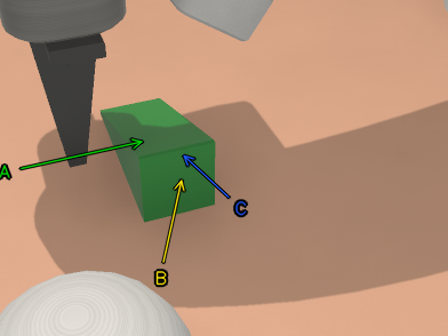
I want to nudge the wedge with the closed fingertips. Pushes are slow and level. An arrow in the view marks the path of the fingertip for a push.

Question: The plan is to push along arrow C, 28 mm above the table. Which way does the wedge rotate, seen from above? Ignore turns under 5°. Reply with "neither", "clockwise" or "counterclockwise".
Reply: neither
